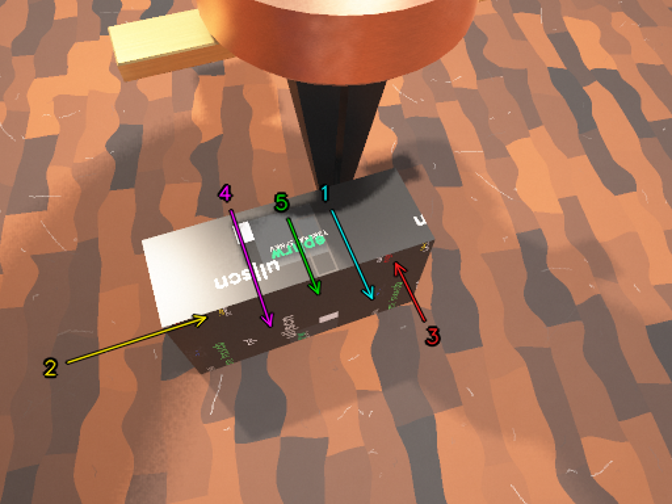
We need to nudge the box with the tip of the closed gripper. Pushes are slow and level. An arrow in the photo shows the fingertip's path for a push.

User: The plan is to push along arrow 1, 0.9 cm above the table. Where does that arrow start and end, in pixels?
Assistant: From (331, 210) to (371, 298)

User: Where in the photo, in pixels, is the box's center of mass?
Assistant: (294, 275)

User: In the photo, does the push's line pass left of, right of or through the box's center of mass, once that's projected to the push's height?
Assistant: Right of it

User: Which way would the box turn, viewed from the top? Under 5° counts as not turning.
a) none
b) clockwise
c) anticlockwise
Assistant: b
